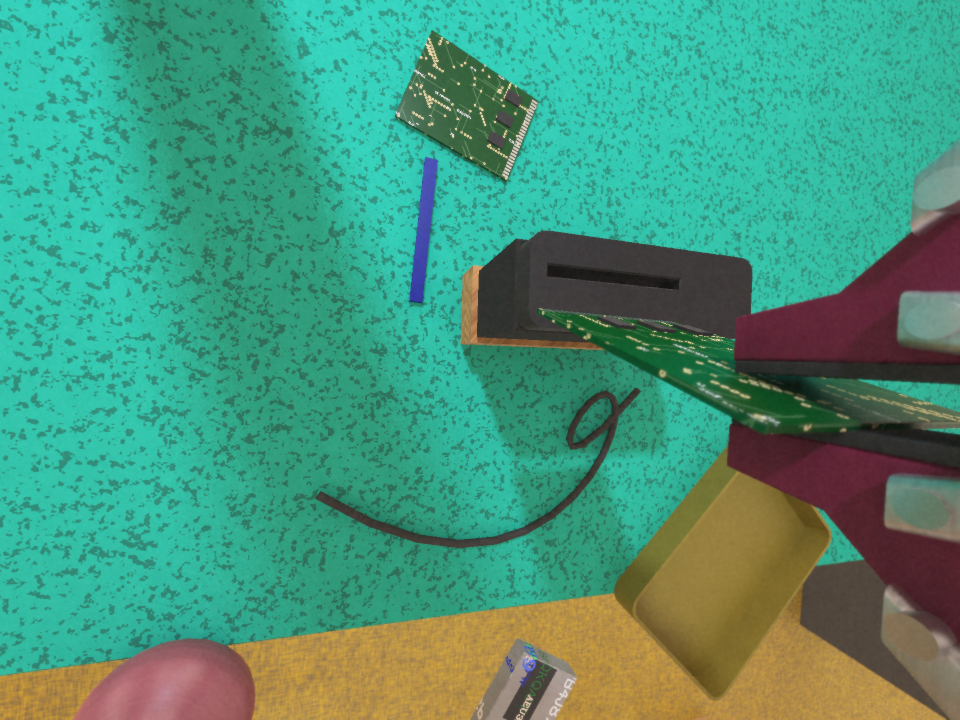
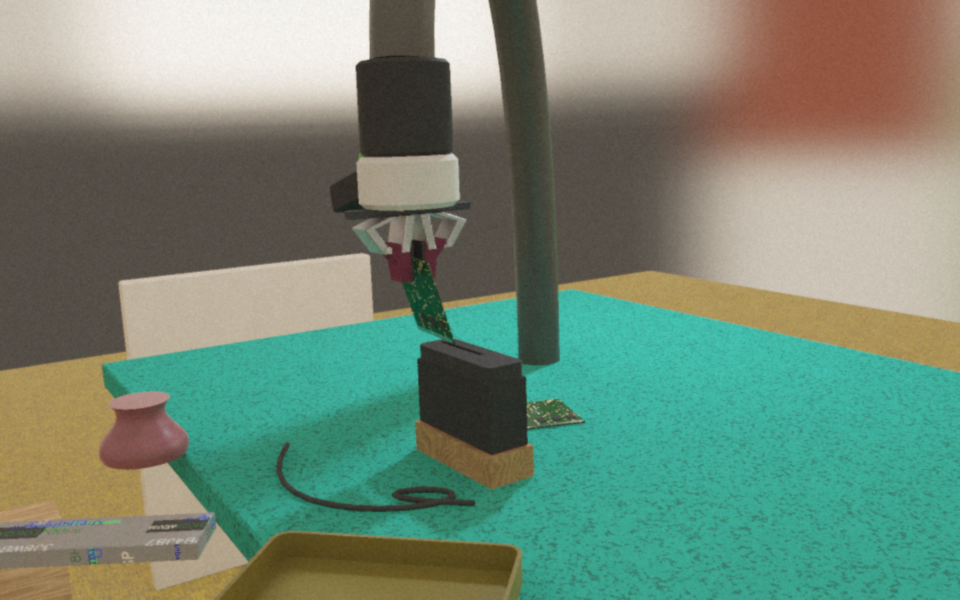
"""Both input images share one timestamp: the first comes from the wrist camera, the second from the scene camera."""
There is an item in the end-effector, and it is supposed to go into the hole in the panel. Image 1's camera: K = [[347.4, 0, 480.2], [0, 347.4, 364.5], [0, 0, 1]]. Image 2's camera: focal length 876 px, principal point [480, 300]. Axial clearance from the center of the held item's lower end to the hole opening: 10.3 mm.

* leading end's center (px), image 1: [610, 317]
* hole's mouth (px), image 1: [618, 277]
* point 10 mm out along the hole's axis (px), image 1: [637, 271]
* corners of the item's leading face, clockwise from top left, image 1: [539, 308], [673, 321], [671, 326], [538, 313]
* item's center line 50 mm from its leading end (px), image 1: [761, 376]
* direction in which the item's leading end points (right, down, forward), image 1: [-0.28, -0.36, 0.89]
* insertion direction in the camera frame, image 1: [-0.27, -0.03, 0.96]
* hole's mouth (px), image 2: [461, 347]
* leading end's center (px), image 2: [436, 336]
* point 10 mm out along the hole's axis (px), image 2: [460, 335]
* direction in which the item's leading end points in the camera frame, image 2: [0.28, 0.88, 0.39]
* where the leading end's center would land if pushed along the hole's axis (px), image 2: [437, 348]
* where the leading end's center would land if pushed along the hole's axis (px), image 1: [592, 320]
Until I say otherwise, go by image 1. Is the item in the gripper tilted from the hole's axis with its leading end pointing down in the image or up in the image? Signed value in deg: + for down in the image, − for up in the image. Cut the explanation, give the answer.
-19
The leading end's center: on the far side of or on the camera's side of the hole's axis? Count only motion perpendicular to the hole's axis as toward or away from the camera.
camera's side
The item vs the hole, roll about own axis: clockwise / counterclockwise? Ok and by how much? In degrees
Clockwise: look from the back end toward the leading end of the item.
clockwise, 1 degree
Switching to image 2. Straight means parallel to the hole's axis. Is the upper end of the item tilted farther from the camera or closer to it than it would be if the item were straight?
closer
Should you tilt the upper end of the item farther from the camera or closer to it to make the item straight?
farther
